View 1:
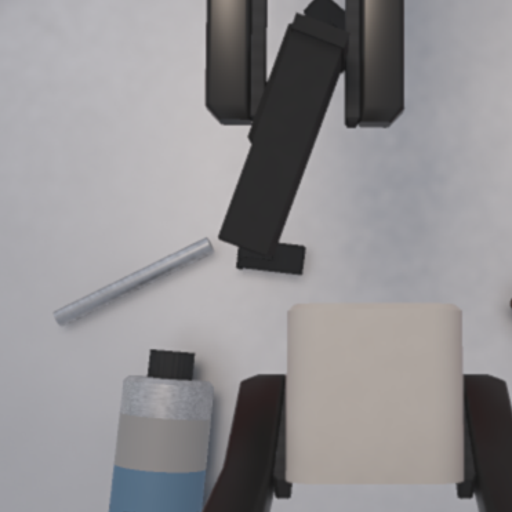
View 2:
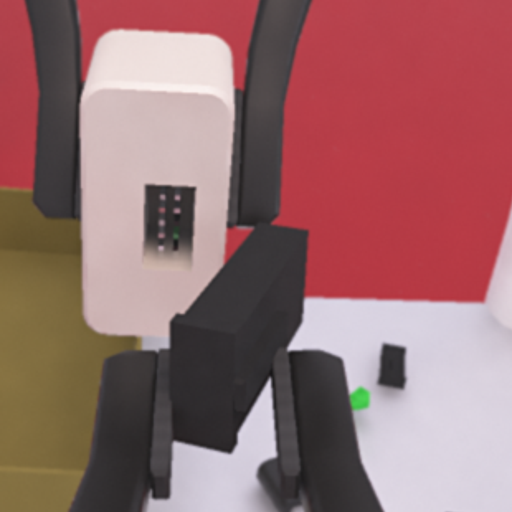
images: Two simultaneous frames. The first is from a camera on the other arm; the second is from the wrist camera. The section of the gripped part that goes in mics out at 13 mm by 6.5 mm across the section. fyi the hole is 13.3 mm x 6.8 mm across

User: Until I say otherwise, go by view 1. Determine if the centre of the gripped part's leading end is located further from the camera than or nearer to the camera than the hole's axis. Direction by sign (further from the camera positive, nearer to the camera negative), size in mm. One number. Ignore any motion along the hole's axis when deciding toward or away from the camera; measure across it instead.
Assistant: 1.6

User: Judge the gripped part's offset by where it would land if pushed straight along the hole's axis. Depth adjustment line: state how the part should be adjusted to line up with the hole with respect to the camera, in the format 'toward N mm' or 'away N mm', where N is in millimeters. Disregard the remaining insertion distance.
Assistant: toward 1.6 mm
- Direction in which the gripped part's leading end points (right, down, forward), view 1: [-0.35, 0.94, 0.03]
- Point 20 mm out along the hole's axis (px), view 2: (162, 315)

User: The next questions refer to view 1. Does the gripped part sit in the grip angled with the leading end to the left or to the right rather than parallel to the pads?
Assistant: Left
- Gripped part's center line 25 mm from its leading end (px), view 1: (311, 71)

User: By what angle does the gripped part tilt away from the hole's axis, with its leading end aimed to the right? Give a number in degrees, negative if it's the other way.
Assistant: -20

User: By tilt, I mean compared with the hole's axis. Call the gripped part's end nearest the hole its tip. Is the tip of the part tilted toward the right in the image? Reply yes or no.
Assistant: no
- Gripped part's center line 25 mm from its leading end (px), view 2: (216, 367)
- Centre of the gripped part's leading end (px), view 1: (246, 248)
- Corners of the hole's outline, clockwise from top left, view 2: (144, 184), (196, 186), (191, 271), (142, 269)

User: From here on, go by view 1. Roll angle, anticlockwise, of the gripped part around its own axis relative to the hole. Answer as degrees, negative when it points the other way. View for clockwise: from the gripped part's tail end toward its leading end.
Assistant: 3

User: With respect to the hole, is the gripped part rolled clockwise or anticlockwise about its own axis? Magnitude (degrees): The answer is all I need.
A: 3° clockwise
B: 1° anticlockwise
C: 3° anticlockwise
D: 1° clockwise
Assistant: C
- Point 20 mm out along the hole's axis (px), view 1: (358, 163)
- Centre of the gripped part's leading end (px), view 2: (281, 271)
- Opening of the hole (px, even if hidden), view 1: (358, 313)

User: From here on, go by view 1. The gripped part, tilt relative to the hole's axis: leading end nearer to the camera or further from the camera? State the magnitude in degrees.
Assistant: Further, 8°

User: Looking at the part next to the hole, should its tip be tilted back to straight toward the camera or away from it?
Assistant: Its tip should be tilted back toward the camera.
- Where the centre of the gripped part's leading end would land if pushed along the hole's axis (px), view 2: (278, 237)
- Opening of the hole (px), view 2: (168, 228)
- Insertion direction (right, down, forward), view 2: [0.00, -0.54, 0.84]
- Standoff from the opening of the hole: 8.6 mm
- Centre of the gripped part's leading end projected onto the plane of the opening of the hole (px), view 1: (245, 313)

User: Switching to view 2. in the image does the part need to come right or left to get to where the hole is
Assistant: left

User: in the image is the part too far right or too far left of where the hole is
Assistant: too far right
